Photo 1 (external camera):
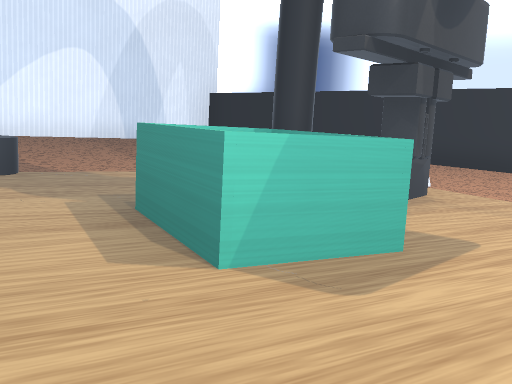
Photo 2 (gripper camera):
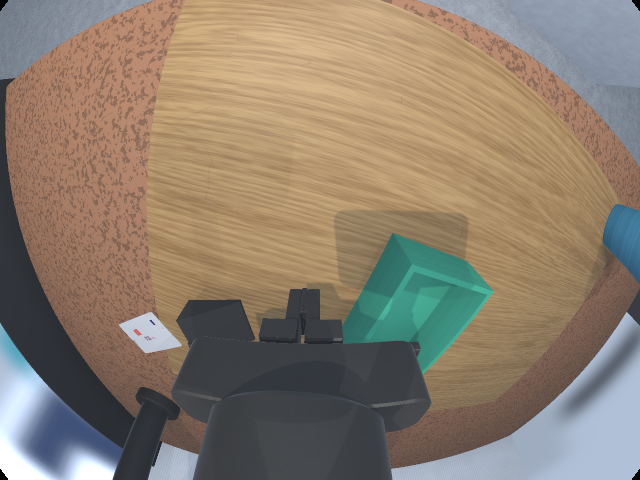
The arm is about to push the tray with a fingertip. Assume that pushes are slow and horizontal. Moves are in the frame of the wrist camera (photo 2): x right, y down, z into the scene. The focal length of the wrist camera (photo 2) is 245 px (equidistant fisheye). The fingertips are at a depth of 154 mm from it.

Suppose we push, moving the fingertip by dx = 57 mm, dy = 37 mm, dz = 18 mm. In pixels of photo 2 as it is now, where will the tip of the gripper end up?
[383, 339]

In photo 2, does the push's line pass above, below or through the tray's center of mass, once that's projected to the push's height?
Below it

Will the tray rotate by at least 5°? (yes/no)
yes

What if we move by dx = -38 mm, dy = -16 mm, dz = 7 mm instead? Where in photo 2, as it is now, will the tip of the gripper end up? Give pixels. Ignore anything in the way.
[251, 273]

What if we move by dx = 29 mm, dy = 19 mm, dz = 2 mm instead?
[349, 325]

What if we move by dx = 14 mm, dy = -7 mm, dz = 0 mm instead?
[327, 289]
